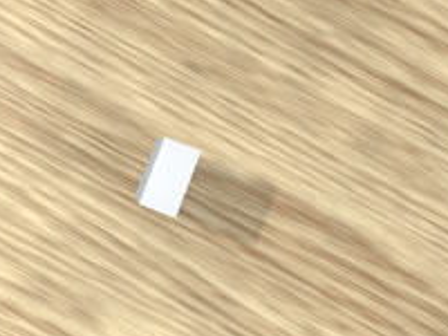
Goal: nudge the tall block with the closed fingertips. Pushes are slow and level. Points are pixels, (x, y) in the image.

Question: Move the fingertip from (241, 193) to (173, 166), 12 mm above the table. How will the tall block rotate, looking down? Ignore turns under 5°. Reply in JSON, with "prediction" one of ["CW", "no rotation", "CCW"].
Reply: {"prediction": "CCW"}
